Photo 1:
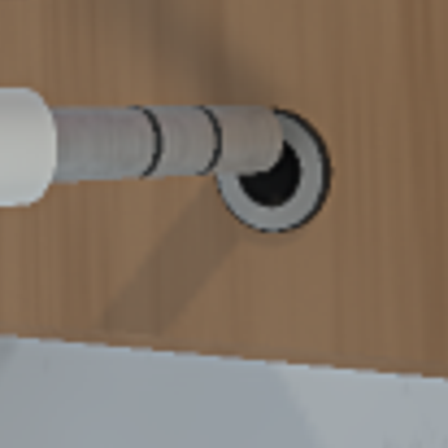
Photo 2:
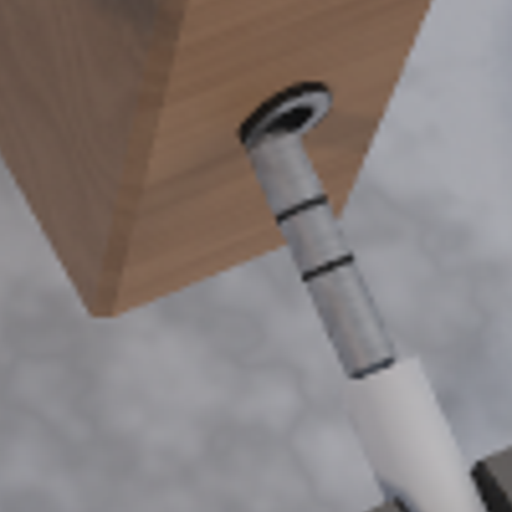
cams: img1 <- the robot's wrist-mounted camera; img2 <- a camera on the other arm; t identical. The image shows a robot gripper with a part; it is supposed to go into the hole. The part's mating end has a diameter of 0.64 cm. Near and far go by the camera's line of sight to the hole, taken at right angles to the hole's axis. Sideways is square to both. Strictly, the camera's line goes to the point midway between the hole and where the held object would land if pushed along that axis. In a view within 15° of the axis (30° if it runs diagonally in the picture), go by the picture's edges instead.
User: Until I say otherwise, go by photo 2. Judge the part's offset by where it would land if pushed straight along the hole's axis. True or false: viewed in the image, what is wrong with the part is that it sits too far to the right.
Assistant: False
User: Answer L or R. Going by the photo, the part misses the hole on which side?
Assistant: L
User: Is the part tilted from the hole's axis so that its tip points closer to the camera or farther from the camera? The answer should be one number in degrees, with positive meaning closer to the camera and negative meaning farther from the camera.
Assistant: 14
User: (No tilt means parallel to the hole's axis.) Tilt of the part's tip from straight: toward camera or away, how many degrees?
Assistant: Toward, 14°
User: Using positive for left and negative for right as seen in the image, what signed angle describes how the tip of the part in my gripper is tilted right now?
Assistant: -8°
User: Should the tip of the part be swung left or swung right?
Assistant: It should be swung left.
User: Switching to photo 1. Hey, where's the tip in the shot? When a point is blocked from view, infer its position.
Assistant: (264, 138)
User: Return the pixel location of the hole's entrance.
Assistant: (268, 171)
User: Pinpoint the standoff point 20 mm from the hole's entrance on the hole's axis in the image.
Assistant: (163, 187)
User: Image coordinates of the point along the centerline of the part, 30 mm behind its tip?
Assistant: (20, 145)
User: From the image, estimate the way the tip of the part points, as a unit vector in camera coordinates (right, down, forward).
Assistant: [0.77, 0.02, 0.64]
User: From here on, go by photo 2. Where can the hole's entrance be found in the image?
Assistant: (288, 122)
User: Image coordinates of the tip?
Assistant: (268, 136)
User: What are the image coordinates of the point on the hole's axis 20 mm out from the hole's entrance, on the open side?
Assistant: (377, 259)
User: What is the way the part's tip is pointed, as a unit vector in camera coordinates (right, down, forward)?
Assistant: [-0.37, -0.91, 0.21]
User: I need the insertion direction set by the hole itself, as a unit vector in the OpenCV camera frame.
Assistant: [-0.40, -0.79, 0.46]
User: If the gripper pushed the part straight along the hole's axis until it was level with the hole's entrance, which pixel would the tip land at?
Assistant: (265, 131)
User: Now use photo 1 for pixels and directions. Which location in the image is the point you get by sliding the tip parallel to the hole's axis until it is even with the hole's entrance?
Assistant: (268, 138)
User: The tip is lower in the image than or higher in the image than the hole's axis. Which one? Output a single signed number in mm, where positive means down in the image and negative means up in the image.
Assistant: -3.1
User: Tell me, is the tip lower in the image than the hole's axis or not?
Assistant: No
